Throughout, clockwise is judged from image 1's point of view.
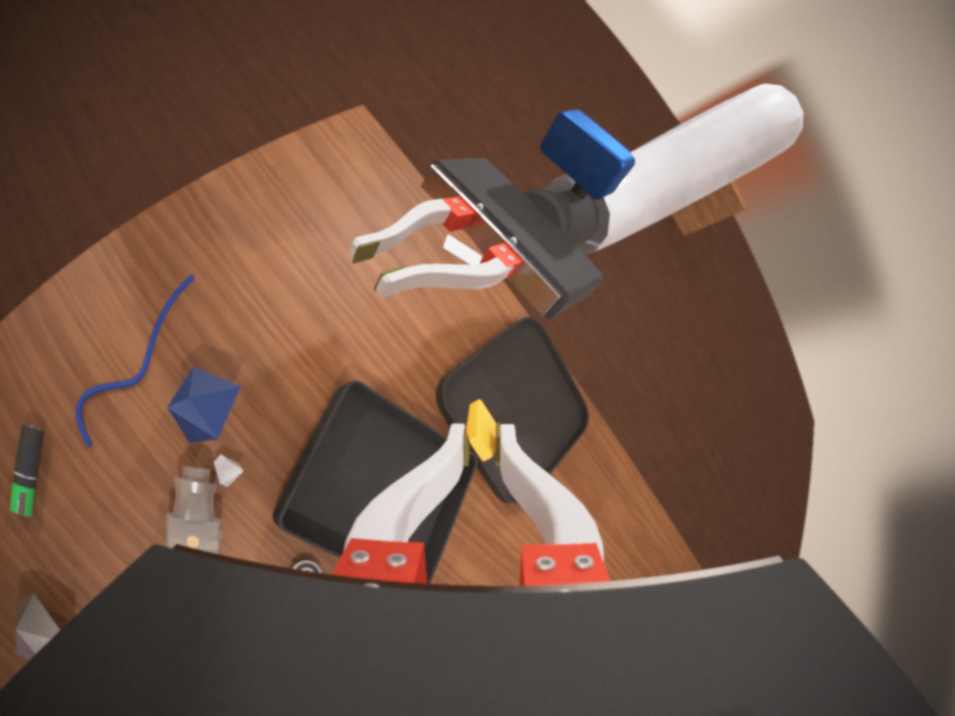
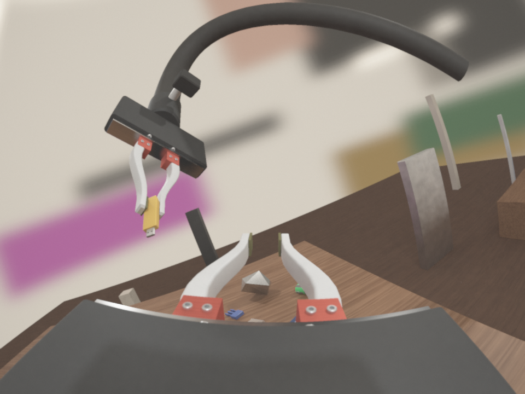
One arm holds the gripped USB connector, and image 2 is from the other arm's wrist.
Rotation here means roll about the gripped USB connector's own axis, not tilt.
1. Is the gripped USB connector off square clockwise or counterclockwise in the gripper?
counterclockwise
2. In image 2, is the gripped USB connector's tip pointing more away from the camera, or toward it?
toward
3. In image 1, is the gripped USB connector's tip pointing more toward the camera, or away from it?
away
